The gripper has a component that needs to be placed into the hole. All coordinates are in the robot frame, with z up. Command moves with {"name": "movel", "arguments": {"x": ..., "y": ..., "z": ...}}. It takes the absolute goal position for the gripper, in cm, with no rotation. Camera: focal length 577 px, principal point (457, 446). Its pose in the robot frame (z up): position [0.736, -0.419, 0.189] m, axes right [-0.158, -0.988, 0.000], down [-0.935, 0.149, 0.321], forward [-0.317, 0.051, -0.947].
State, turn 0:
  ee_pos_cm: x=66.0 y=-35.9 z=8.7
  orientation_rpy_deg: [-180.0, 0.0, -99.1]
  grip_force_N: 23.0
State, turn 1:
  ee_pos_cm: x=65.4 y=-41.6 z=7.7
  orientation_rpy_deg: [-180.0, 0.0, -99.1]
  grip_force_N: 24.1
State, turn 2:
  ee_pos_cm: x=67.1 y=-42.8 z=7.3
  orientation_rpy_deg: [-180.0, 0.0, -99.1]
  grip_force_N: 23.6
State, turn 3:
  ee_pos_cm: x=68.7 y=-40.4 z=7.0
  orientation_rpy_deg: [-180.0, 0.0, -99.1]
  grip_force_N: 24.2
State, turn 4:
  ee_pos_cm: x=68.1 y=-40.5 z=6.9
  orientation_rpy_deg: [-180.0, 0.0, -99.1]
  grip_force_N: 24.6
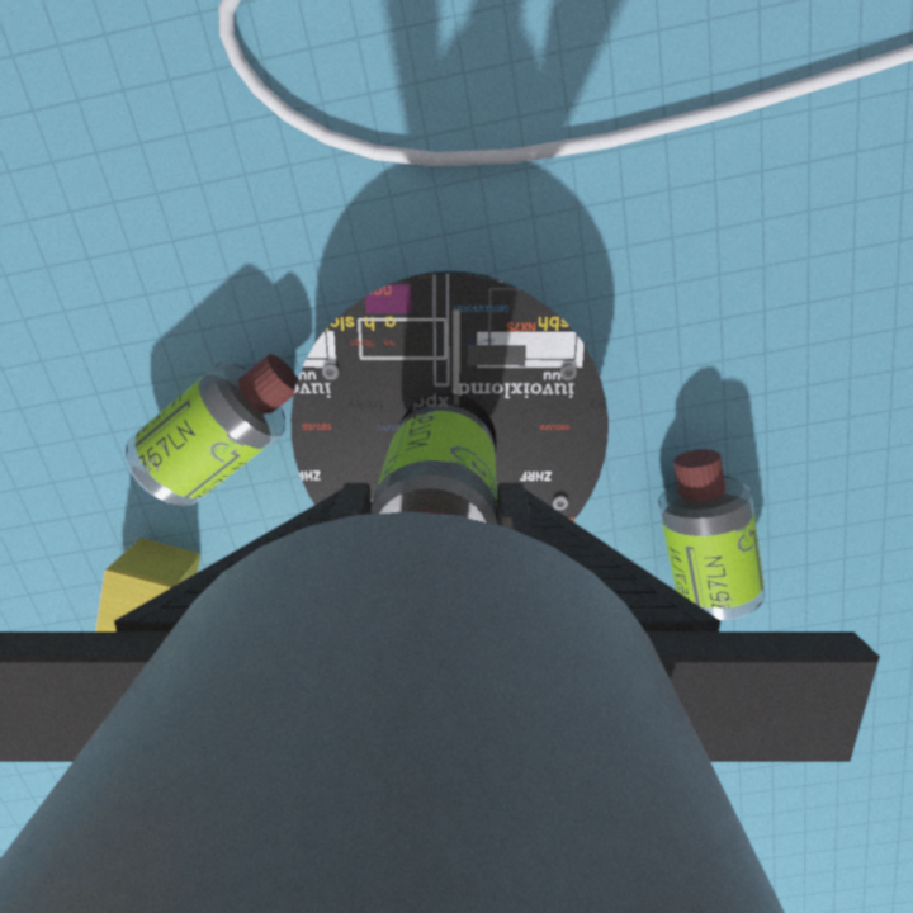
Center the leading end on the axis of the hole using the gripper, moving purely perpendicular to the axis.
{"name": "movel", "arguments": {"x": 68.0, "y": -40.6, "z": 6.9}}
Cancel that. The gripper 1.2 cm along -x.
{"name": "movel", "arguments": {"x": 66.9, "y": -40.5, "z": 6.9}}
